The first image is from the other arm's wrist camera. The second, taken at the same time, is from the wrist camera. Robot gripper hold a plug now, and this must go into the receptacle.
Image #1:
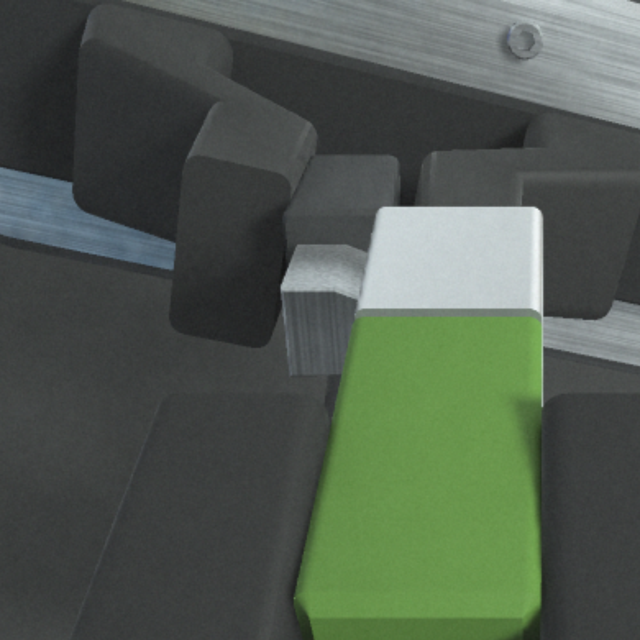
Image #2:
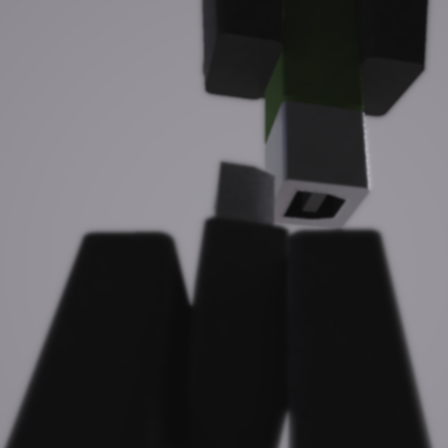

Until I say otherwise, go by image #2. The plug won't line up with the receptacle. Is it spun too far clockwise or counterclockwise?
It's spun 2° too far counterclockwise.
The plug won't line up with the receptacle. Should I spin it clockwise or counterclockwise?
Spin it 2° clockwise.
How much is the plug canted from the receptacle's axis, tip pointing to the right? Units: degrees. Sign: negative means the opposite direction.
1
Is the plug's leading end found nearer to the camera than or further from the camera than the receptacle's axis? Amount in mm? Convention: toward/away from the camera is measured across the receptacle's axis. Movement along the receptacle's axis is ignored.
Nearer, 9 mm
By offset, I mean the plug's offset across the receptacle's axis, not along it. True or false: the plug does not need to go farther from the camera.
False
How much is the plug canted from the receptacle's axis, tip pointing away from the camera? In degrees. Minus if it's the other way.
15
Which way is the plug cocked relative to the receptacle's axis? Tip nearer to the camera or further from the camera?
Further
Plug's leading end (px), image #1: (328, 333)
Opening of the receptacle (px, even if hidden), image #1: (463, 281)
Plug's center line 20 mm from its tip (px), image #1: (347, 257)
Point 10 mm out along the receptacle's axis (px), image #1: (469, 215)
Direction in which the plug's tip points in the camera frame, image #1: [0.08, 0.49, -0.87]
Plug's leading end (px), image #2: (243, 185)
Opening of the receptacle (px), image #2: (315, 206)
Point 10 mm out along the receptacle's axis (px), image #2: (317, 269)
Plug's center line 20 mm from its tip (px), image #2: (236, 311)
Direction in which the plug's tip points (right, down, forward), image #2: [0.01, -0.79, 0.61]
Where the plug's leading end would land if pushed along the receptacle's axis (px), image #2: (244, 177)
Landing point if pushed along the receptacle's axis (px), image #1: (326, 343)
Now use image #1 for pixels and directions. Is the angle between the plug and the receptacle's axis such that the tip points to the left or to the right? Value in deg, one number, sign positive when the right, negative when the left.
1
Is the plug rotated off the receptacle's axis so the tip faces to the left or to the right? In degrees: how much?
Right, 1°
